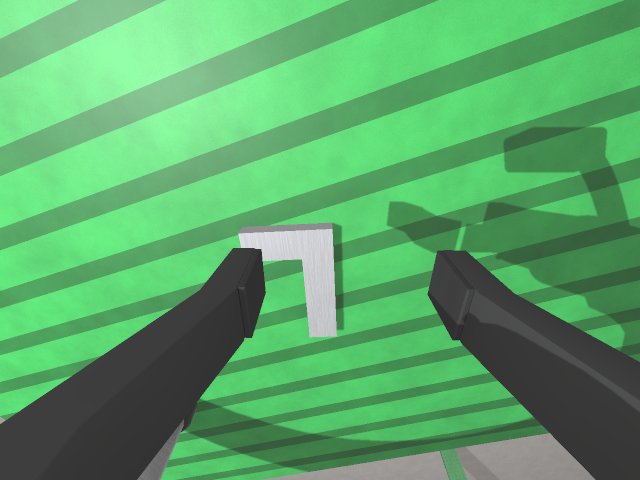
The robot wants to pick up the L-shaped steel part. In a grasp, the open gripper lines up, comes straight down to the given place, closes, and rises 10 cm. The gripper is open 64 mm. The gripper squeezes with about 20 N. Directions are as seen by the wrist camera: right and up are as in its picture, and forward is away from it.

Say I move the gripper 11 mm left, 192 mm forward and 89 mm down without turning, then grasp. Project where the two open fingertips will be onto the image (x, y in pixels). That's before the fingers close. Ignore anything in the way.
[290, 333] and [349, 334]

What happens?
It swings in the fingers, since they grip too far from its center of mass.
